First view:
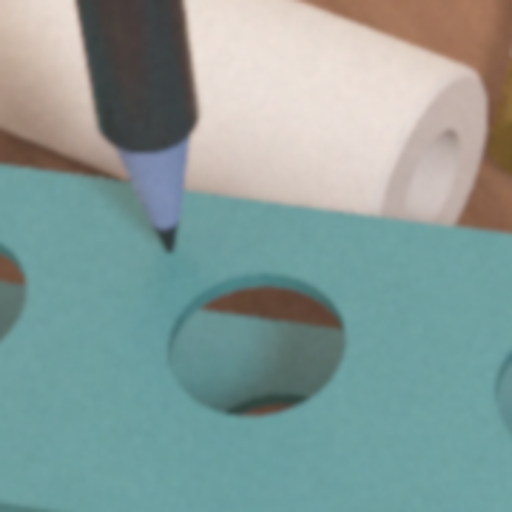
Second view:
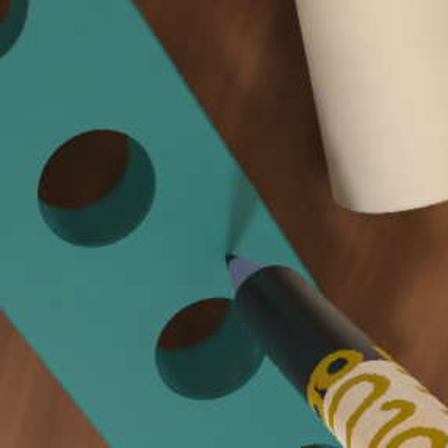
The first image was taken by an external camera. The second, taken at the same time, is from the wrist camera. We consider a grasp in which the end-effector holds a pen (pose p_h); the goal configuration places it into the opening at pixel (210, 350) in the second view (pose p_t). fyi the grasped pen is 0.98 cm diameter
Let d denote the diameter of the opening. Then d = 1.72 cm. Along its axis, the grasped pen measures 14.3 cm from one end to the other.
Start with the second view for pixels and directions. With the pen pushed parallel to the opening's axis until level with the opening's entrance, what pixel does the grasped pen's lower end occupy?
[227, 256]

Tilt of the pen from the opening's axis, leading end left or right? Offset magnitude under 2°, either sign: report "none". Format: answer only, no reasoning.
none

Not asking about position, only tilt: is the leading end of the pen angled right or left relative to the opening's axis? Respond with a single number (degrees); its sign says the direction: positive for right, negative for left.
-1.5

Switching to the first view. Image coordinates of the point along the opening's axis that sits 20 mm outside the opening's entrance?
[234, 211]

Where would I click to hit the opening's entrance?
[256, 343]

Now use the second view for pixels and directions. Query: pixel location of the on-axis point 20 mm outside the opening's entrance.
[246, 402]

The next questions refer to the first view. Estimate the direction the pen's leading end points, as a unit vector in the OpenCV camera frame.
[0.01, 0.65, 0.76]

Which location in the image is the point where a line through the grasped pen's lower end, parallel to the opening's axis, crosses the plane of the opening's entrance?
[170, 250]

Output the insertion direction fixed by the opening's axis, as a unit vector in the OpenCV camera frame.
[0.03, 0.64, 0.77]

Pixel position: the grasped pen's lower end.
[169, 249]

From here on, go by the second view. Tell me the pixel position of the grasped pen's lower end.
[228, 257]

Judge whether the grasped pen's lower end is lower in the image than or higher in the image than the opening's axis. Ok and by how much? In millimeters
15.0 mm higher

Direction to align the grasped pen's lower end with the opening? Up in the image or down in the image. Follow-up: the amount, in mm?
15.0 mm down

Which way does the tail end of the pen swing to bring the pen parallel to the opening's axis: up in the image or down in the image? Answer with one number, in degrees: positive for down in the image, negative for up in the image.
-0.1

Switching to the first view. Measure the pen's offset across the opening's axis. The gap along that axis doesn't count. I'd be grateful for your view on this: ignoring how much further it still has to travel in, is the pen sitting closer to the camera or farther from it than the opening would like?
farther

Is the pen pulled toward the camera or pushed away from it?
pushed

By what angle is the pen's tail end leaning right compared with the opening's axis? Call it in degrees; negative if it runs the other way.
+1.3
